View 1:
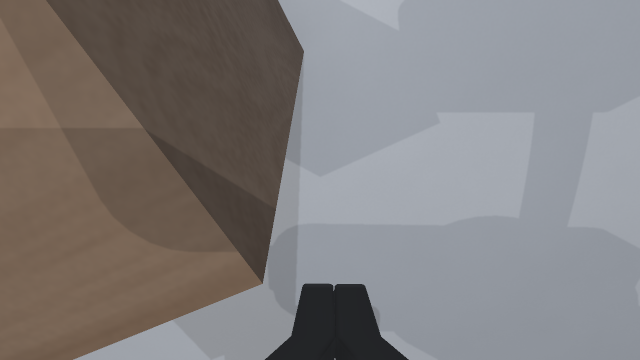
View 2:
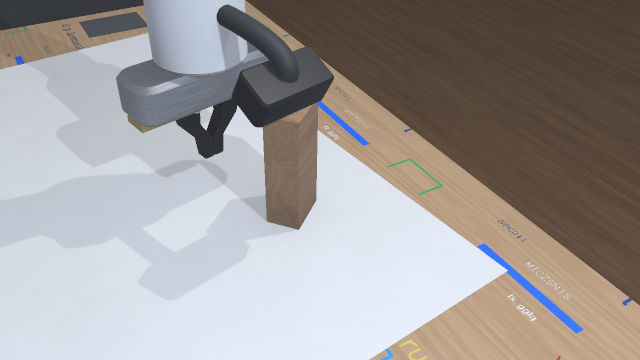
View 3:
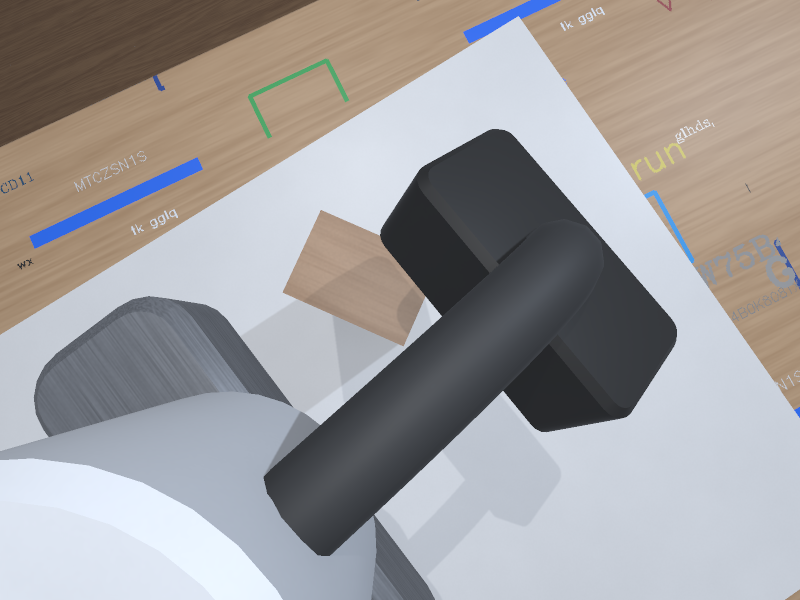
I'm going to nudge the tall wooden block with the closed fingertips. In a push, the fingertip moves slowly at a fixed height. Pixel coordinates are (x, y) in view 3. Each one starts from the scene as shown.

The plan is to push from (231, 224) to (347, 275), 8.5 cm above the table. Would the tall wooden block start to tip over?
Yes

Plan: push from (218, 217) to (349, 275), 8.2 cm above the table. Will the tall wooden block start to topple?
Yes.
